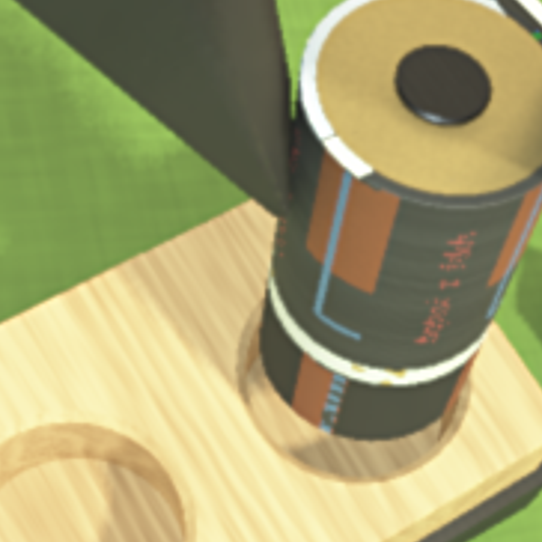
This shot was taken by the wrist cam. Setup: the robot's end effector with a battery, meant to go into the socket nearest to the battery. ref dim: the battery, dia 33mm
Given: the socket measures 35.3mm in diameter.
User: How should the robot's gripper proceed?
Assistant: Tilt the battery's rear end 7.6 degrees to the near side, pivoting on its leading end. Then guide it straight in.
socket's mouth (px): (356, 369)
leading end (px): (365, 347)
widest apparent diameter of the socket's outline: 219 px
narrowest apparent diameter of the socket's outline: 201 px
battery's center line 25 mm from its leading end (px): (391, 258)
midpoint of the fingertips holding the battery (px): (428, 152)
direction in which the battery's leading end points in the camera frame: [-0.19, 0.43, 0.88]
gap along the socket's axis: 9.2 mm
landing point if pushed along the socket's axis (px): (357, 368)
